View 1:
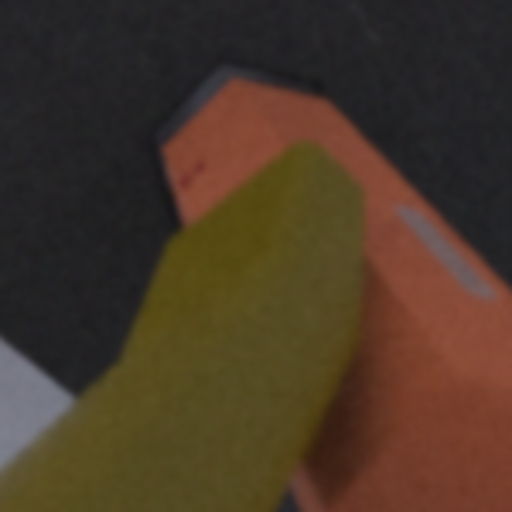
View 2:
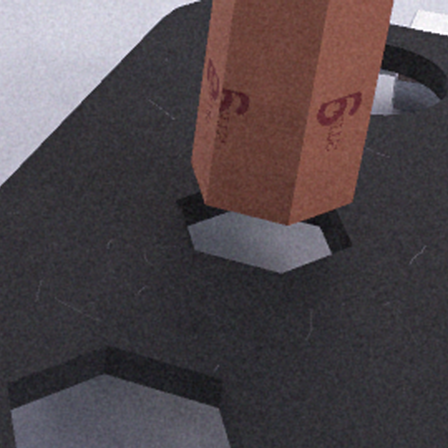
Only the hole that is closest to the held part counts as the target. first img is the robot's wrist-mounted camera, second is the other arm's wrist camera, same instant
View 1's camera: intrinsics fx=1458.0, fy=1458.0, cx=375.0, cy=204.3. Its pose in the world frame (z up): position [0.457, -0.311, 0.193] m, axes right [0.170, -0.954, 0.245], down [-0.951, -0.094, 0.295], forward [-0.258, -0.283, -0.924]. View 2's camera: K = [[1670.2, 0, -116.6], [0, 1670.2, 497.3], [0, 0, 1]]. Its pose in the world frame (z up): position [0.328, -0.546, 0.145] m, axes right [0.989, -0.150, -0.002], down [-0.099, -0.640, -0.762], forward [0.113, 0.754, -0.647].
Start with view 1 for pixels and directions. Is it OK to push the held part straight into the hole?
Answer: Yes. It's lined up and straight, so slide it straight in.
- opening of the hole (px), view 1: (249, 157)
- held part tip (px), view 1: (258, 170)
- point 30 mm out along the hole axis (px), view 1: (296, 232)
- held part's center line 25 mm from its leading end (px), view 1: (299, 235)
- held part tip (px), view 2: (270, 181)
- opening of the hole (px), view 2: (262, 222)
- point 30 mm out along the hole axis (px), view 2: (294, 26)
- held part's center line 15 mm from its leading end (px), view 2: (286, 84)
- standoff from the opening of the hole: 0.7 cm
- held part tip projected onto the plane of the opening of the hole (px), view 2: (263, 222)
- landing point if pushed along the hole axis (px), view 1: (249, 156)
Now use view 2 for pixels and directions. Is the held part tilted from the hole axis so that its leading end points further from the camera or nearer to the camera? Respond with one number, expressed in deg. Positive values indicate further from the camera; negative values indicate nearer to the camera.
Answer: 0
